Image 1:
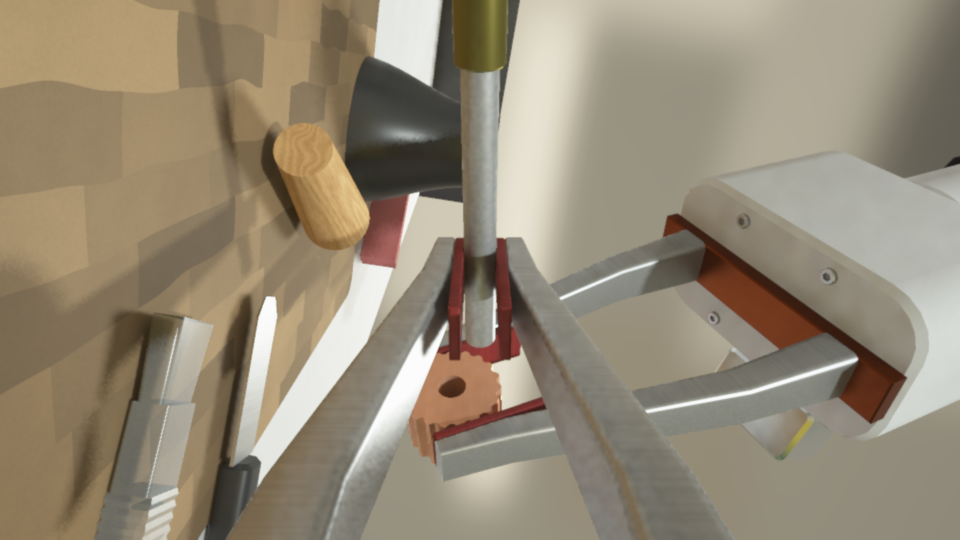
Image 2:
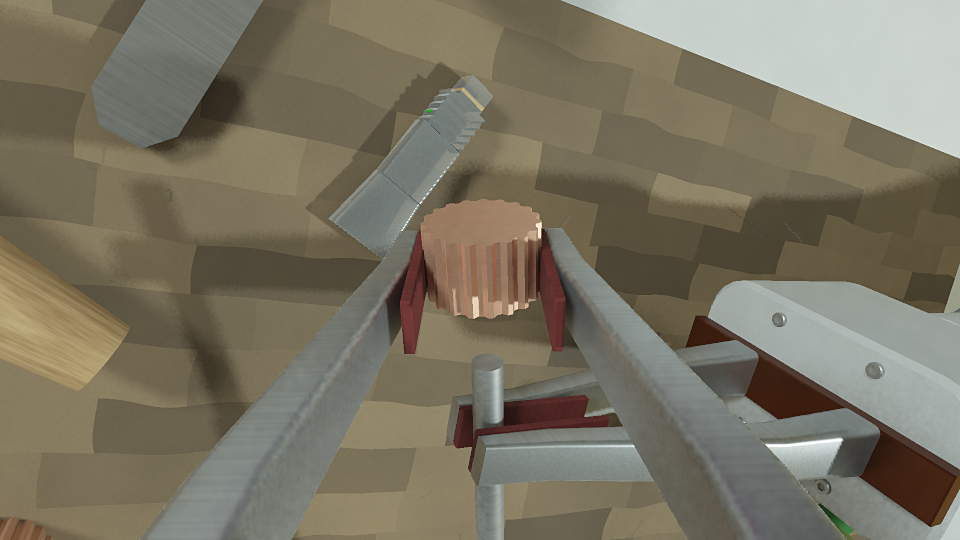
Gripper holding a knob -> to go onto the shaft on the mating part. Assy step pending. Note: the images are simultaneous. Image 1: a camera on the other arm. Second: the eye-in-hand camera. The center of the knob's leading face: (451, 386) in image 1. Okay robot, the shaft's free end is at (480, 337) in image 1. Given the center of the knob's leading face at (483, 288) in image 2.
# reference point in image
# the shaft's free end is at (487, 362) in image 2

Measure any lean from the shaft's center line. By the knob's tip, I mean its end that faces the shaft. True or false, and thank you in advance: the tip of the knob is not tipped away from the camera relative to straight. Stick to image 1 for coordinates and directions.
True

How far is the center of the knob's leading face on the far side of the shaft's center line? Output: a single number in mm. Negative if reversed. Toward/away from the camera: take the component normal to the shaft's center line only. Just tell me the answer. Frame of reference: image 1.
-2.4

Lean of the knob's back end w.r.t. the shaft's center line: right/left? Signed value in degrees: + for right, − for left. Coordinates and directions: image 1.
3

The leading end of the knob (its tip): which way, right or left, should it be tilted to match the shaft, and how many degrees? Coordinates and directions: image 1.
Right, 3°
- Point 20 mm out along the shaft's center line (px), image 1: (480, 392)
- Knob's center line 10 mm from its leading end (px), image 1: (454, 410)
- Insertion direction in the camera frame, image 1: [0.00, -0.81, -0.58]
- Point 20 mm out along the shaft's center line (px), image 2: (486, 283)
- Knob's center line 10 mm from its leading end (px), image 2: (481, 249)
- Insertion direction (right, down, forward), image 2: [0.02, 0.91, 0.41]
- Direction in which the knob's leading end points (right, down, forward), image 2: [0.04, 0.89, 0.46]
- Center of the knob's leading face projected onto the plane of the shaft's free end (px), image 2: (484, 344)
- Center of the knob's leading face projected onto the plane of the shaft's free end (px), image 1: (450, 344)
